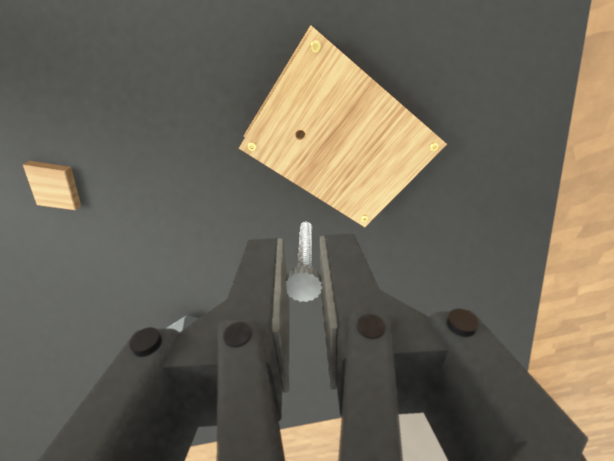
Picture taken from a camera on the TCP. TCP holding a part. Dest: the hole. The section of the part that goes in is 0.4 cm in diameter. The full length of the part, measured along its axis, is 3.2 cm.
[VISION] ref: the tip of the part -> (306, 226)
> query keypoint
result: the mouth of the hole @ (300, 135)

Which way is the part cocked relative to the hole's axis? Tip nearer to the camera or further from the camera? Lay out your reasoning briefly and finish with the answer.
If it were straight, the part would be seen about 35° from end-on
It's seen about 29° from end-on
Its tail end leans 35 - 29 = 6° nearer to the camera, so its tip points further from the camera
=> further

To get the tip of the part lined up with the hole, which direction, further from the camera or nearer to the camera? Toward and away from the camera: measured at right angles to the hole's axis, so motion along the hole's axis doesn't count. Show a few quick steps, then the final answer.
Tip at (306, 226), hole at (300, 135)
Gap along the axis ≈ 85.1 mm
Pushed straight in, it lands at (300, 140)
Its miss has a component of 5.5 px further from the camera
Scale that way ≈ 1.75 px/mm
Offset = 5.5 / 1.75 = 3.1 mm
=> nearer

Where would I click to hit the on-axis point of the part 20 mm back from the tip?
(304, 259)

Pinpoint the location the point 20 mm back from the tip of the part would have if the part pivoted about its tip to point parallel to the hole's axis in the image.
(308, 265)

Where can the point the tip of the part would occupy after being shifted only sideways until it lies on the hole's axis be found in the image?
(306, 218)
